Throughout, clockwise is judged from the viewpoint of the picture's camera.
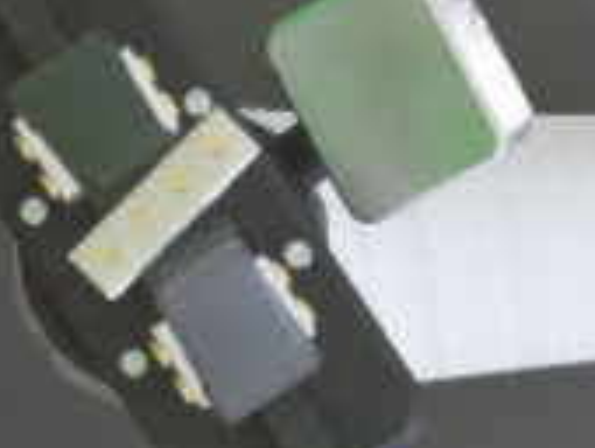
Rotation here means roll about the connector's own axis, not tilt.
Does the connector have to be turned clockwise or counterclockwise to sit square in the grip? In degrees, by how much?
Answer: 11.8 deg clockwise
